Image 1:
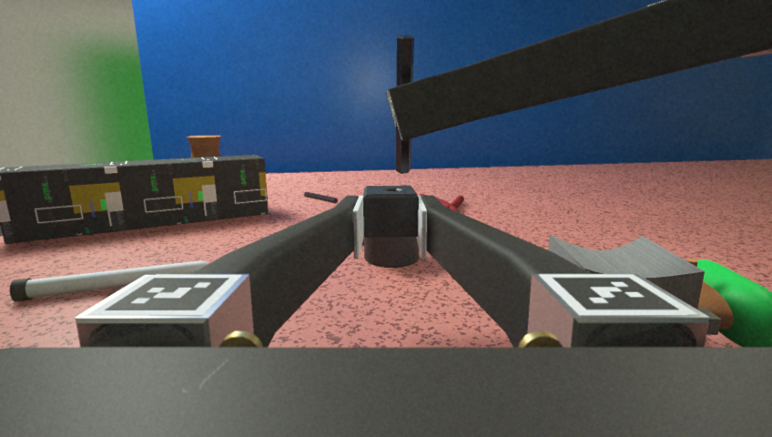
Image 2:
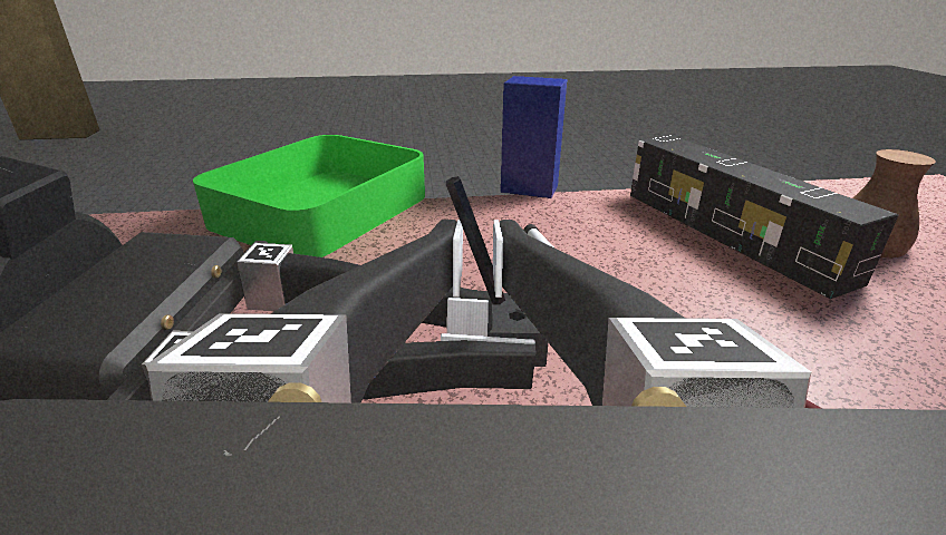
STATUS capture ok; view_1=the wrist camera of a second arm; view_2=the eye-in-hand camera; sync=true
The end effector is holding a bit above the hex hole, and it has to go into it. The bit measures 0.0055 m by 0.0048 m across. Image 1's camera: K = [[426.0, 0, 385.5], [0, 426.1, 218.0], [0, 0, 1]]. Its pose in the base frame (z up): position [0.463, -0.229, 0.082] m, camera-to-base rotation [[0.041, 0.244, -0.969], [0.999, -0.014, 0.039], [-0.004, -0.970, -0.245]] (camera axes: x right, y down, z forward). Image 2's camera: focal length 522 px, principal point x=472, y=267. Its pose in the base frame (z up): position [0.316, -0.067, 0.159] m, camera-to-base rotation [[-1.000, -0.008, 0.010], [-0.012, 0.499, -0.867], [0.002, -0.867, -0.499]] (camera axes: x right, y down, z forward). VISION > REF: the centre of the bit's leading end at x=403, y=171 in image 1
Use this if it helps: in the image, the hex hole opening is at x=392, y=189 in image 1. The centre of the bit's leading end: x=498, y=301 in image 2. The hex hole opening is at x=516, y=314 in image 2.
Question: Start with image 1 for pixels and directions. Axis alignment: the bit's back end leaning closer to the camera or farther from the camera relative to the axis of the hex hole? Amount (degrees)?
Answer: closer, 19°
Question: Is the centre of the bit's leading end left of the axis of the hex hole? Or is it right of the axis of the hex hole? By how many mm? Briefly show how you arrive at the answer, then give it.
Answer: Bottom at x=403, y=171, hex hole at x=392, y=189
Gap along the axis ≈ 8.0 mm
Pushed straight in, it lands at x=403, y=192
Its miss has a component of 10.4 px right
Scale that way ≈ 2.66 px/mm
Offset = 10.4 / 2.66 = 3.9 mm
Answer: right, 3.9 mm
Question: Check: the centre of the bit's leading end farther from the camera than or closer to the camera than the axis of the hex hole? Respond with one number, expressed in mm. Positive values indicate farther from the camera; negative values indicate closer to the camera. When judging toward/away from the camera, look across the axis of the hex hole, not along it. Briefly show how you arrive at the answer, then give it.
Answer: Image 1: bottom at x=403, y=171, hex hole at x=392, y=189
Image 2: bottom at x=498, y=301, hex hole at x=516, y=314
Let g be the gap along the axis, d the offset away from image 1's camera, and s the offset to the right in image 1
s ≈ 3.9 mm
In image 1 it looks 6.8 mm out along the axis: 0.98 g + 0.18 d = 6.8
In image 2 it looks -6.3 mm across the axis (right is positive): 1.0 d + 0.02 s = -6.3
Solving: g = 8.1 mm, d = -6.4 mm
Answer: -6.4
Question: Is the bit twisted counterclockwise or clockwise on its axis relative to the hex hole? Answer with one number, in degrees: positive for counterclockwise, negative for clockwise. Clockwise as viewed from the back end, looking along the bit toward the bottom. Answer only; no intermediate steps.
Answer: 9
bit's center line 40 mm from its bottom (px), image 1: x=405, y=56
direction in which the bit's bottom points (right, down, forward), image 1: [0.01, 0.83, 0.55]
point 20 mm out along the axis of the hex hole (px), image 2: x=519, y=266
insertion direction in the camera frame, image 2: [0.00, 0.87, 0.50]
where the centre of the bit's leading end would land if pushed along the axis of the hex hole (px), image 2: x=498, y=320
